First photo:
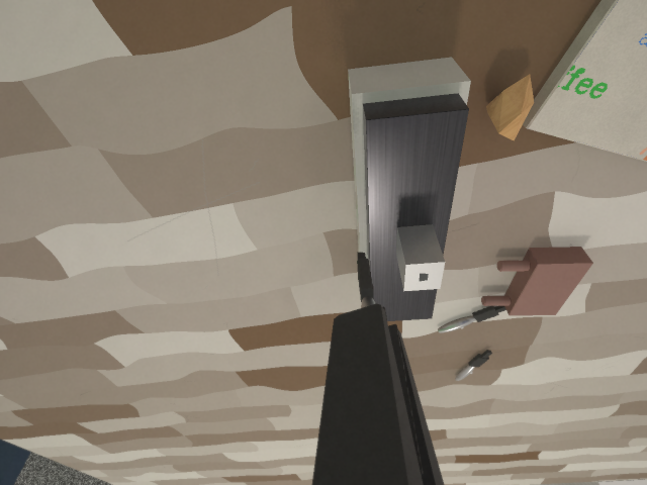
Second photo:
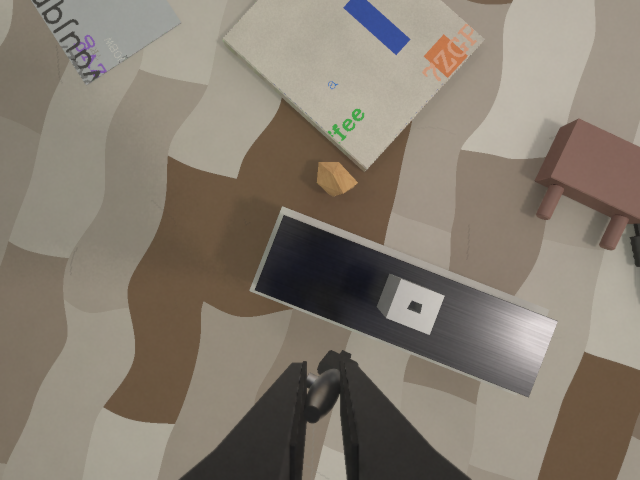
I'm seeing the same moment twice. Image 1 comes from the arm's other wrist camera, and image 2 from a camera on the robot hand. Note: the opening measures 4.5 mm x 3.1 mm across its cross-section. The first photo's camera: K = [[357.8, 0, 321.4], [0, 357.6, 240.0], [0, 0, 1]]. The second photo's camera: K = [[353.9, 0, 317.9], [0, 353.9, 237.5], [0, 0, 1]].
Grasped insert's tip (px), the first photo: (361, 256)
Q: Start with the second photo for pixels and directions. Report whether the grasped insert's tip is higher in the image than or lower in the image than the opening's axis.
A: Lower
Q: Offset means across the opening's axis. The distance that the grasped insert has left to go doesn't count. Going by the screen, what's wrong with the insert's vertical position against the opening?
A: It's low
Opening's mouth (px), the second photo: (415, 306)
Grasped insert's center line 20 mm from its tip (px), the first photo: (367, 296)
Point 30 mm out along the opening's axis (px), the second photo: (449, 330)
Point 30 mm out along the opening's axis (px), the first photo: (444, 354)
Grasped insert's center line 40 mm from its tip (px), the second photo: (319, 400)
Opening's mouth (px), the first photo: (423, 277)
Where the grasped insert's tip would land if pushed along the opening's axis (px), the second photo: (345, 353)
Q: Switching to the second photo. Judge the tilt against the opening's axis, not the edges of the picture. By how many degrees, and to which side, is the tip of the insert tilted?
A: 11° to the right
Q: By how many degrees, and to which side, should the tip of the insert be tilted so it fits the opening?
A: 11° to the left
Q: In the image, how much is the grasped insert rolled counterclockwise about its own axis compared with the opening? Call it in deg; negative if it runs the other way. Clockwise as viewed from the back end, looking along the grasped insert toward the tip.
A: 0
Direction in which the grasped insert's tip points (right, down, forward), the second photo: [0.20, 0.10, 0.97]
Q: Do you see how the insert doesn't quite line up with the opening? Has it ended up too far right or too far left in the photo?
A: It's ended up too far left.
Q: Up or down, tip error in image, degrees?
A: Down 5°
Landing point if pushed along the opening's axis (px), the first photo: (360, 252)
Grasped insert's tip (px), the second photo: (345, 355)
